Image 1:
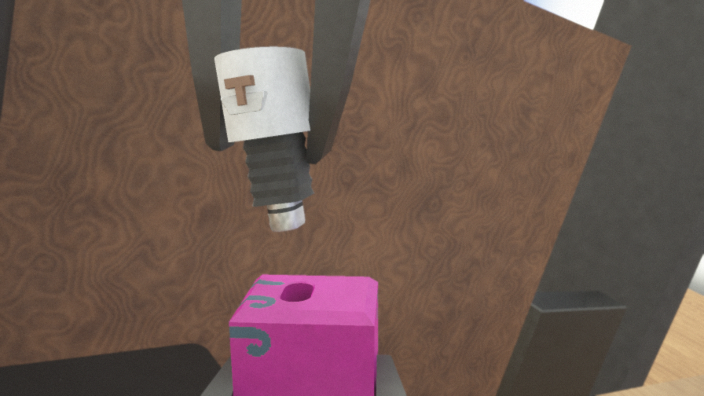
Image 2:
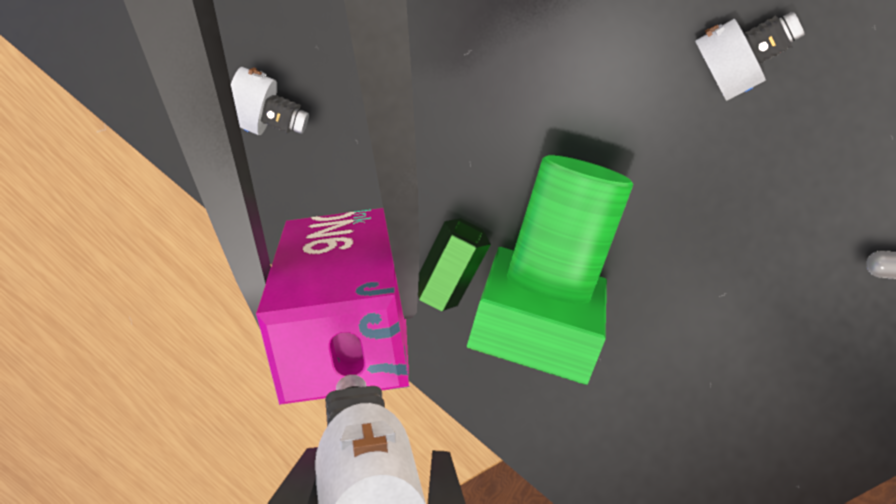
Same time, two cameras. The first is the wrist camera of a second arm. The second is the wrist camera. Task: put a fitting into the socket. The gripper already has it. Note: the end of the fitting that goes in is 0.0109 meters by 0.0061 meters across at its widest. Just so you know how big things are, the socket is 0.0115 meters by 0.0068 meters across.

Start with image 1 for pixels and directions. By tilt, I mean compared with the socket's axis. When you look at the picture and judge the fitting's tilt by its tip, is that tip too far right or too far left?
The tip is too far right.

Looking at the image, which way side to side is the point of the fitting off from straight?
Right

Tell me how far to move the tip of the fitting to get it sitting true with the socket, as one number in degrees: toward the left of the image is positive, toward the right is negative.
7°

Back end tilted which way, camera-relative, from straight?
Away from the camera.

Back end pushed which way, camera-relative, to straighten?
Toward the camera.

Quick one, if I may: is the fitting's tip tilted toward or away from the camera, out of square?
Toward

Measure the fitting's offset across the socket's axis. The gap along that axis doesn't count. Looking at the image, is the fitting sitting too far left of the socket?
Yes
